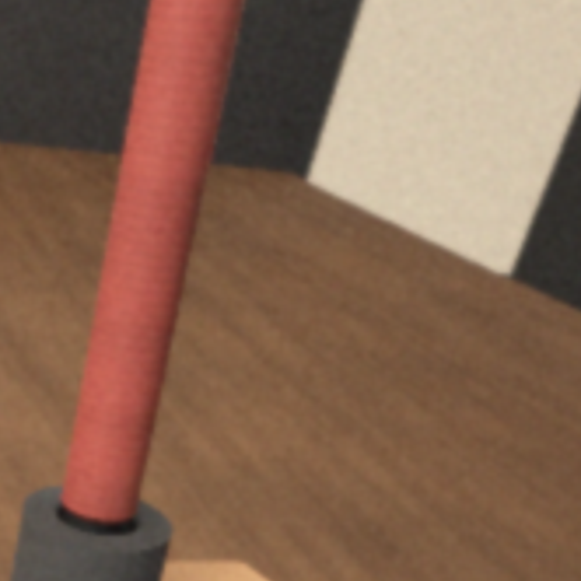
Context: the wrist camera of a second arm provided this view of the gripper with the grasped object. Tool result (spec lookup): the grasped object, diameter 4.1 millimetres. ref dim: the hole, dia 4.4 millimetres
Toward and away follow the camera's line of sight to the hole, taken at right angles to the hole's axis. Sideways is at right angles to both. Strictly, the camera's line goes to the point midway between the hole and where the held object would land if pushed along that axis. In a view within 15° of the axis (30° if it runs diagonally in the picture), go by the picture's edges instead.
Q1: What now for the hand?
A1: It's lined up and straight, so push it straight in.
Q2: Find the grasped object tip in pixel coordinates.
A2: [96, 513]
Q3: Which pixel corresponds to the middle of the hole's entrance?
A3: [96, 516]
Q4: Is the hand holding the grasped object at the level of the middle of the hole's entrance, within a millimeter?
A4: yes
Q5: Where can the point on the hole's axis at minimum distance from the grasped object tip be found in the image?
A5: [97, 513]
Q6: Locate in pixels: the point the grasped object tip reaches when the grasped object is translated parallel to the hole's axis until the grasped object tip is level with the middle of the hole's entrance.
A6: [96, 516]
